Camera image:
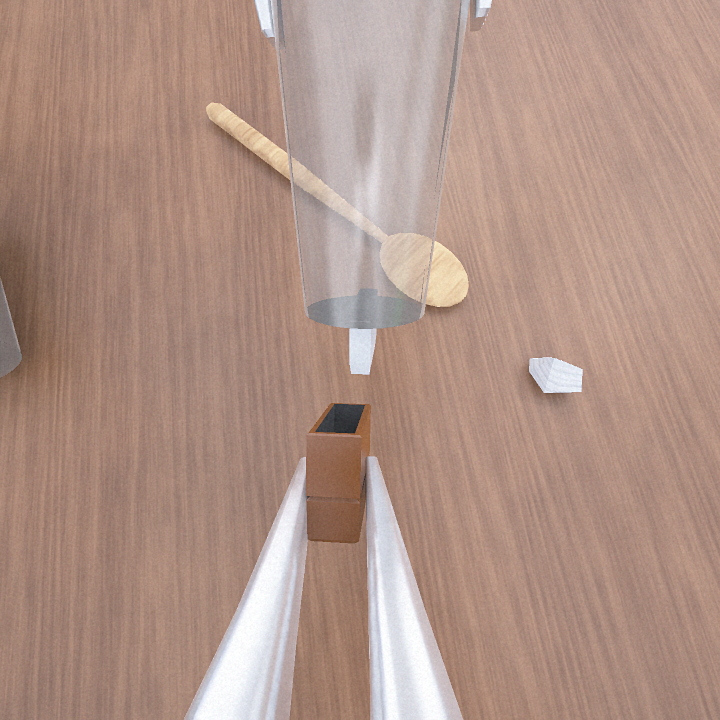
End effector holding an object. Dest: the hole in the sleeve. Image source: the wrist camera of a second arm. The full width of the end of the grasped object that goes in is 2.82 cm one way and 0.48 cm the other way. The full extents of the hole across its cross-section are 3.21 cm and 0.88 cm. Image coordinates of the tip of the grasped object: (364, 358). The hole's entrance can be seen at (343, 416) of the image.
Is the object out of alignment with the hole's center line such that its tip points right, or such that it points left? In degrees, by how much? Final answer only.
0 degrees
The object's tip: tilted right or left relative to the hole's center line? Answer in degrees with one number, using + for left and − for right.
0
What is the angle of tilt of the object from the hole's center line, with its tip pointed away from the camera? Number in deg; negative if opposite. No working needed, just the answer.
12
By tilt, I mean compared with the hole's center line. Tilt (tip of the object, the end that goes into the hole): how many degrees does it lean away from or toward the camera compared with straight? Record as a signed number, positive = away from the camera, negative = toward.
12°
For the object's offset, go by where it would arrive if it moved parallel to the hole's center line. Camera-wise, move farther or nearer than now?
Nearer
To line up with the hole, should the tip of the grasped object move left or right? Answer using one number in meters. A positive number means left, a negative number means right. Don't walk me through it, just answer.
0.005
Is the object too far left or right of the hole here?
right
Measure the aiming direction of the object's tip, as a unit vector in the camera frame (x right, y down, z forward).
[-0.02, 0.95, 0.30]
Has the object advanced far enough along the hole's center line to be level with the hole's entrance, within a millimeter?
No
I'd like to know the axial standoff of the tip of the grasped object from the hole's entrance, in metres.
0.014 m
